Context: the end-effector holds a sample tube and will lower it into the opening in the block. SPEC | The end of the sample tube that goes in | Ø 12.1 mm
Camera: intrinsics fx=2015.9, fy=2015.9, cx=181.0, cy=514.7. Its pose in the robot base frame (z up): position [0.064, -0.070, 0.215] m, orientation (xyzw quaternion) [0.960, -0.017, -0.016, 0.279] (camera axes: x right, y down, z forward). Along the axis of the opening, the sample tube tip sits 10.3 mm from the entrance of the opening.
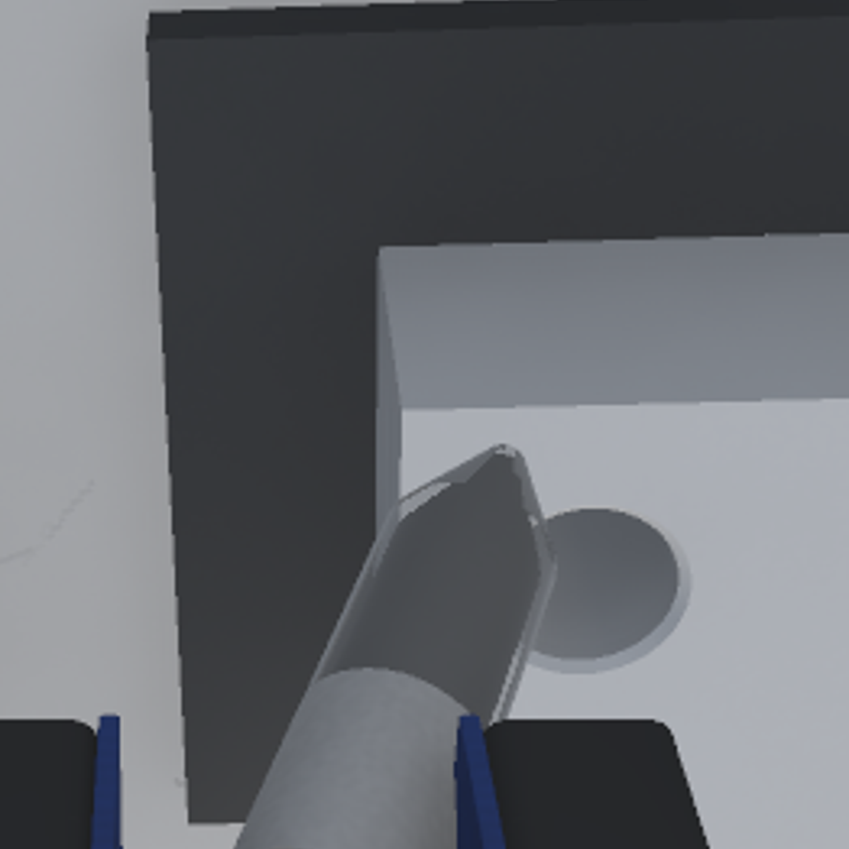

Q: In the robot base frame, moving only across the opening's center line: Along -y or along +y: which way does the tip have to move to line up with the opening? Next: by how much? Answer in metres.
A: -y, 0.019 m
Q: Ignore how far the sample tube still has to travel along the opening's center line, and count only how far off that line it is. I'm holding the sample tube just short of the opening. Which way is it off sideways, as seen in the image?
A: Left.
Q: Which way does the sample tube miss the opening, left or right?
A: left
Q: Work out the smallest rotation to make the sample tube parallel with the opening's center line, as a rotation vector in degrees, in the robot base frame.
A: [-6, 19, 0]
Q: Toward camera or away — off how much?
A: 20 mm toward the camera.
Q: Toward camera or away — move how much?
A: 20 mm away from the camera.
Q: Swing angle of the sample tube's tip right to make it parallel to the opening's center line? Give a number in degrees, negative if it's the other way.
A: -20
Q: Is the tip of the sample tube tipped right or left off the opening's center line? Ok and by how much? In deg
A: right, 20°
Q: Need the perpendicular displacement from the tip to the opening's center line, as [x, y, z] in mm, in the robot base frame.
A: [8.5, -18.6, 0.0]
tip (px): (505, 461)
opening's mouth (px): (587, 591)
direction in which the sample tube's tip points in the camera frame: [0.35, -0.60, 0.72]
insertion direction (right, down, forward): [0.02, -0.54, 0.84]
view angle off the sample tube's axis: 38°
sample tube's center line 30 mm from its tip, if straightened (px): (563, 724)
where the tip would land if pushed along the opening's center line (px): (489, 391)
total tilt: 20°
